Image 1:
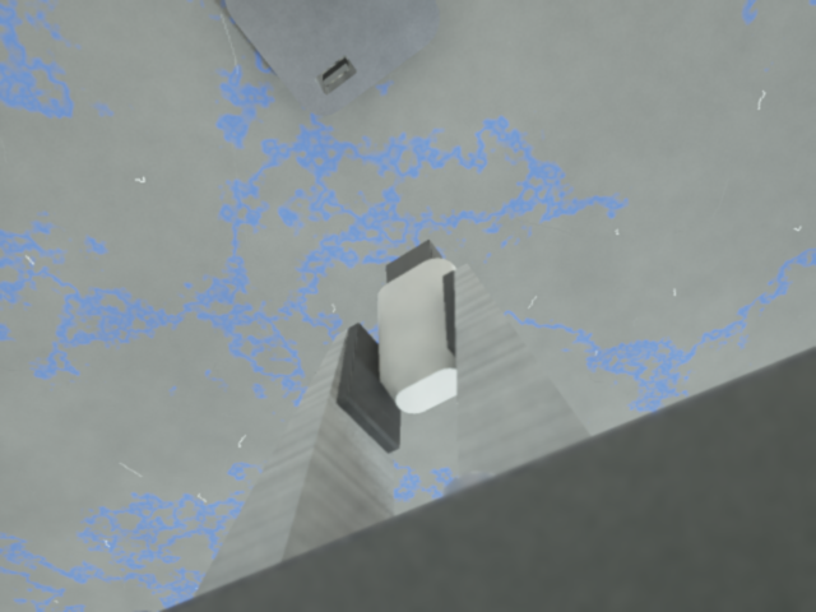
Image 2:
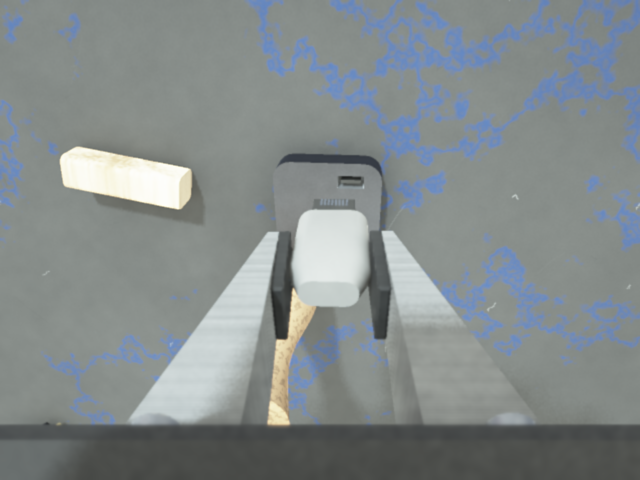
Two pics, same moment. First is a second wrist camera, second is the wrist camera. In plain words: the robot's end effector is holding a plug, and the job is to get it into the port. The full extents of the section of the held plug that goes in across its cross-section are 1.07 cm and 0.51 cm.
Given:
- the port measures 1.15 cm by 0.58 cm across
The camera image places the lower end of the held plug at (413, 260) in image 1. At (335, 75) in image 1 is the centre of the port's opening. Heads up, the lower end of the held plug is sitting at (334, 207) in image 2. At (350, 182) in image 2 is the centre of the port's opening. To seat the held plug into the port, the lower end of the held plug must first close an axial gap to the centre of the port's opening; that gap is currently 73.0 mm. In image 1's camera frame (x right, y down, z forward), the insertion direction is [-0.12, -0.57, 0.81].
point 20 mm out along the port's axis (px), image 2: (347, 202)

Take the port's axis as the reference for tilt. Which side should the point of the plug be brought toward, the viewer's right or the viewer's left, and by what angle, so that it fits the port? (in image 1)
The viewer's left, 3°

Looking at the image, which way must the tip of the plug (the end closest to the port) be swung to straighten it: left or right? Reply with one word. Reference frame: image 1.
left
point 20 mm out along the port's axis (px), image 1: (336, 94)
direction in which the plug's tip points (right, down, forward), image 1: [-0.07, -0.60, 0.80]
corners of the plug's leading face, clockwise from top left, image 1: (385, 264), (428, 238), (442, 255), (399, 281)
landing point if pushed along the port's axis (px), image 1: (385, 140)
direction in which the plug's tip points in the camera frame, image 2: [0.06, -0.50, 0.86]
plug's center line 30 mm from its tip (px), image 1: (427, 359)

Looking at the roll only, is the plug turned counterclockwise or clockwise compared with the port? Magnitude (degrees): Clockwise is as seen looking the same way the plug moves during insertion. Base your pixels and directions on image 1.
0°
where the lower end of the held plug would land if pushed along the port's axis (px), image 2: (350, 127)

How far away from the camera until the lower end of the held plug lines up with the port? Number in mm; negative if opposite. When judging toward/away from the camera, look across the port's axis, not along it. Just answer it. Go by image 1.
-21.0

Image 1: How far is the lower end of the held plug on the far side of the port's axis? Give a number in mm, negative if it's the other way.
21.0
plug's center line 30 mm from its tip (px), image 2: (329, 272)
